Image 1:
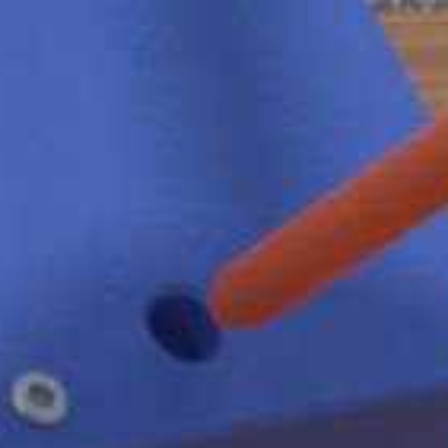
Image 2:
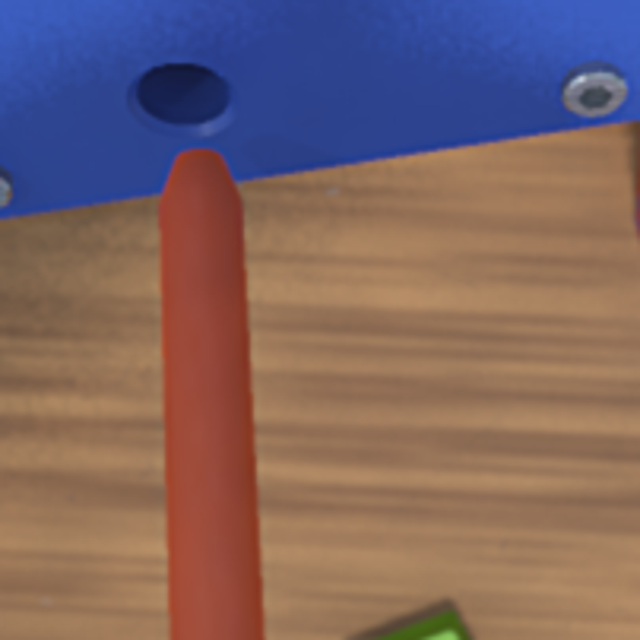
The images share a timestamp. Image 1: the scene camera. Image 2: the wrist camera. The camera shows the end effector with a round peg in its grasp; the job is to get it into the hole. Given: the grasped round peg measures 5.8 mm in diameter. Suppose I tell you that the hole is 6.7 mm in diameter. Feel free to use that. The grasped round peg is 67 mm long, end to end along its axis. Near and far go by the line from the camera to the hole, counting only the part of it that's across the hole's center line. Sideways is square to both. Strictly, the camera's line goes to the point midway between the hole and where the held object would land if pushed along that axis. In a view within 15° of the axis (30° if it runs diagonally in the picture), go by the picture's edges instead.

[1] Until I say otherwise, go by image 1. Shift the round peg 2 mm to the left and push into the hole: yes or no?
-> No. Tilt the round peg's tail end 11.2° to the left and 7.7° away from the viewer, pivoting on its tip. Then make that move, and guide it straight in.
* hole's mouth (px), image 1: (188, 323)
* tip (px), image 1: (226, 309)
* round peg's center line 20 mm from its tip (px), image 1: (353, 224)
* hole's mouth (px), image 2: (183, 101)
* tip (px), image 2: (199, 159)
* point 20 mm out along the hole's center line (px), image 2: (168, 333)
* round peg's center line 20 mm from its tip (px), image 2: (209, 432)
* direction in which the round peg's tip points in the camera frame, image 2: [-0.12, -0.90, 0.43]
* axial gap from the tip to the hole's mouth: 4 mm
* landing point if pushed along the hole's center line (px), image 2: (201, 114)
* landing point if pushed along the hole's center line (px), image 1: (204, 337)

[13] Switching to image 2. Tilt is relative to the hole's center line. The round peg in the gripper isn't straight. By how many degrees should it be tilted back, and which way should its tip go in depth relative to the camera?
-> 12.8°, tip away from the camera

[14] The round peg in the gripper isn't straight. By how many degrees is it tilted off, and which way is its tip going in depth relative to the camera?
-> 12.8°, tip toward the camera
